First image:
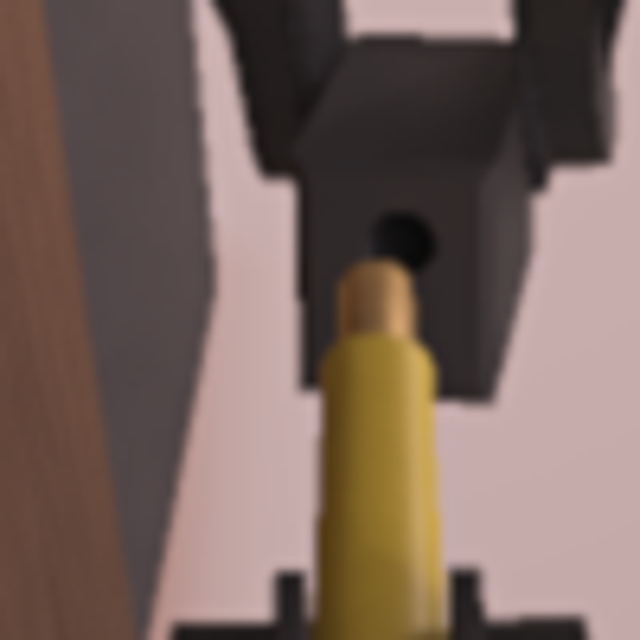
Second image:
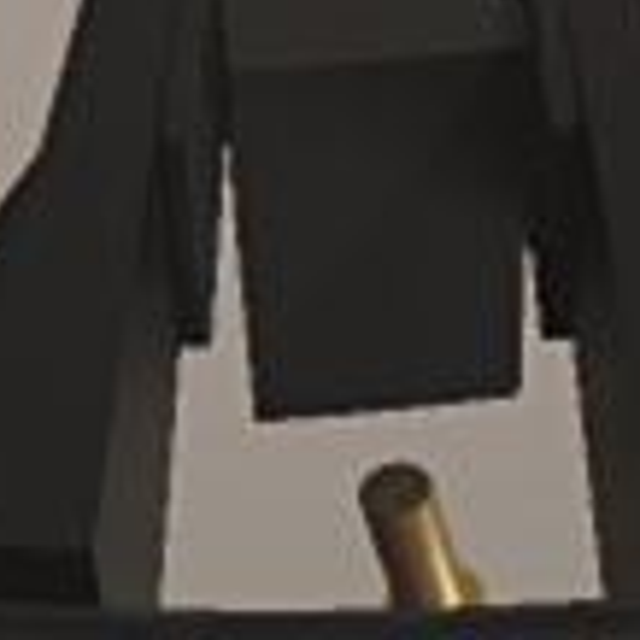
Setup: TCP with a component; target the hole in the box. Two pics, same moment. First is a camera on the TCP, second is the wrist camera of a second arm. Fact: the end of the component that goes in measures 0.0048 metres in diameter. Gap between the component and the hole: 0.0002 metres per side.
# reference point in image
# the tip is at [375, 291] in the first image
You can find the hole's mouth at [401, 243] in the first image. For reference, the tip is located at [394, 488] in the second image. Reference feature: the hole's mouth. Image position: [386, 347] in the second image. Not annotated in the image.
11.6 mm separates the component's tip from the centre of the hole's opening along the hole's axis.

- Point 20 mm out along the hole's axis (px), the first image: [349, 374]
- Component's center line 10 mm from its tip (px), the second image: [423, 576]
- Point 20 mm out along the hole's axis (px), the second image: [389, 545]
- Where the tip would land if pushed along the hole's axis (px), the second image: [393, 368]
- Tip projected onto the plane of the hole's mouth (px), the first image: [403, 220]
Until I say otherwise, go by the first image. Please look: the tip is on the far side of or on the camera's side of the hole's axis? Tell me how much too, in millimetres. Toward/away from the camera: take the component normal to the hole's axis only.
1.8 mm to the camera's side
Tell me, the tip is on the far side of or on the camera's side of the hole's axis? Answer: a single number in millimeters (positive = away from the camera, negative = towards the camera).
-1.8
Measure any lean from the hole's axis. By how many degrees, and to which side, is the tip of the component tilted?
10° to the left
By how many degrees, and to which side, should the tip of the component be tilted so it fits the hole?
10° to the right
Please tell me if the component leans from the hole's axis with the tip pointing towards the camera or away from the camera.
Away
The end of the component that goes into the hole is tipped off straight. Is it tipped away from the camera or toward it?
away
